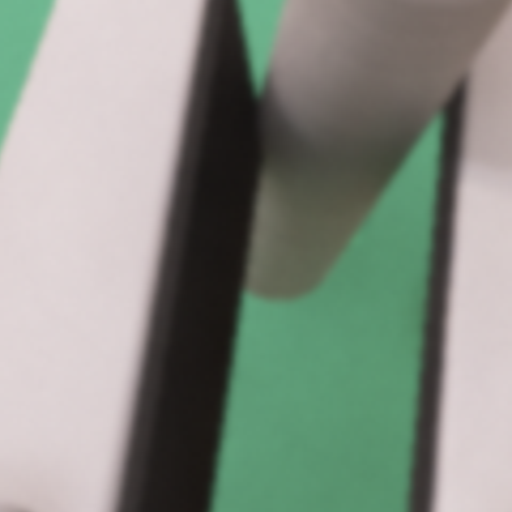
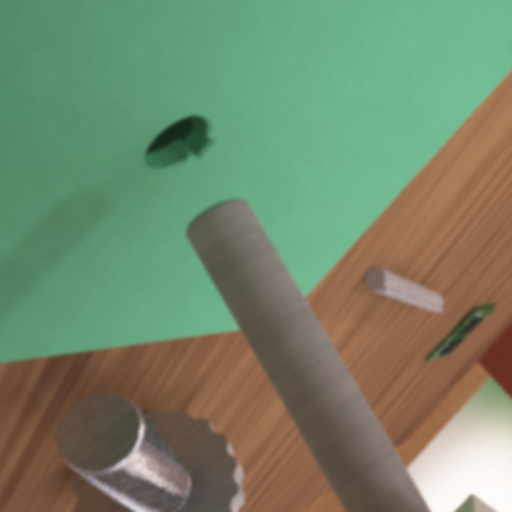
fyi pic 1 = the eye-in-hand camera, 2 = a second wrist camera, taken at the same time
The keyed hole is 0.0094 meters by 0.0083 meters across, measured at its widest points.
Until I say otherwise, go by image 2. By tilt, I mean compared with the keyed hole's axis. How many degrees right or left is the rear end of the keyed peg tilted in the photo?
10° left.
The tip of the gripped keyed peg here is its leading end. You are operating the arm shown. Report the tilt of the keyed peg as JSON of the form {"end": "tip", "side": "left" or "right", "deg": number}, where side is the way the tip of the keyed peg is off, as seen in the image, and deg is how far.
{"end": "tip", "side": "right", "deg": 10}
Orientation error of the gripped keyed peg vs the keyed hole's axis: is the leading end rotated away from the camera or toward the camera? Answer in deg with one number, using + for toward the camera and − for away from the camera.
6
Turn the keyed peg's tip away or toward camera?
away
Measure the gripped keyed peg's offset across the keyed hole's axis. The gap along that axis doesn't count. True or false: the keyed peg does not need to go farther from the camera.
False
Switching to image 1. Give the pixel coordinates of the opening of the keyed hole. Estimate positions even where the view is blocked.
x=308, y=200
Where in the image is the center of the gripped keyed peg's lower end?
x=278, y=246
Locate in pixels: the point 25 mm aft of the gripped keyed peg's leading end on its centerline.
x=309, y=179
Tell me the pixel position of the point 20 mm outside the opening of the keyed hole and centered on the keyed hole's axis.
x=268, y=148
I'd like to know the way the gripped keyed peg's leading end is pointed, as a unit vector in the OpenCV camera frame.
[-0.23, 0.16, 0.96]
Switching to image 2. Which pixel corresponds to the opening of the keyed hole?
x=178, y=144
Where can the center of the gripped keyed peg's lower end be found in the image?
x=215, y=215
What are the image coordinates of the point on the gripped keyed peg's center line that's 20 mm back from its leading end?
x=309, y=377
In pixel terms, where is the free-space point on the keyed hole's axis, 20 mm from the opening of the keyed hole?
x=287, y=270
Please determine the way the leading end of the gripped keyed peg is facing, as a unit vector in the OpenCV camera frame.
[-0.53, -0.83, 0.18]
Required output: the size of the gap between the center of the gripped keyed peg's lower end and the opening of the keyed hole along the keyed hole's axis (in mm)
11.7 mm
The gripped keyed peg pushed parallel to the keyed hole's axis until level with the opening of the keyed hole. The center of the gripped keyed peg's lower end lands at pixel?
x=150, y=140
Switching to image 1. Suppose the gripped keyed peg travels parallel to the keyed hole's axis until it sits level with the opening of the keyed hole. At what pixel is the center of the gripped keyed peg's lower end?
x=301, y=268
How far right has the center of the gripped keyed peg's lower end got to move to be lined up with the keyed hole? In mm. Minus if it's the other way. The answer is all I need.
0.4
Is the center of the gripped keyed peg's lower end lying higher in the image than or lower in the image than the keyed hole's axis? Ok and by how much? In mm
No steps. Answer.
Lower, 4.8 mm
